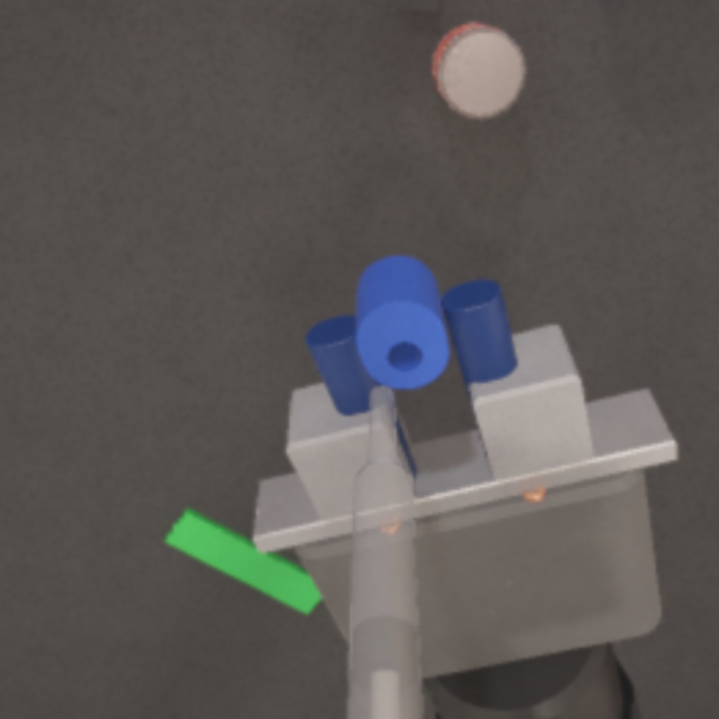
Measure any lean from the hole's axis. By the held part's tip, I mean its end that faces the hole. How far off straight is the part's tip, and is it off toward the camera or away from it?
7°, toward the camera
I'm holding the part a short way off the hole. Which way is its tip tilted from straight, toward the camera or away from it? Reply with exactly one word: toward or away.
toward
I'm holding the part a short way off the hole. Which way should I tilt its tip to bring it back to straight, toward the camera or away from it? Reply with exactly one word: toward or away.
away
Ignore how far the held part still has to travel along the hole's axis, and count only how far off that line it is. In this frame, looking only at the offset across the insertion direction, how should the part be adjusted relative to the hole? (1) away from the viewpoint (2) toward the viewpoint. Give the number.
2
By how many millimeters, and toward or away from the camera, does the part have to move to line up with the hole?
1 mm toward the camera.
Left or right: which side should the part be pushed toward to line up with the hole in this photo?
right
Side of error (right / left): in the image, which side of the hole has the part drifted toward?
Left
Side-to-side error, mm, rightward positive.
-5 mm
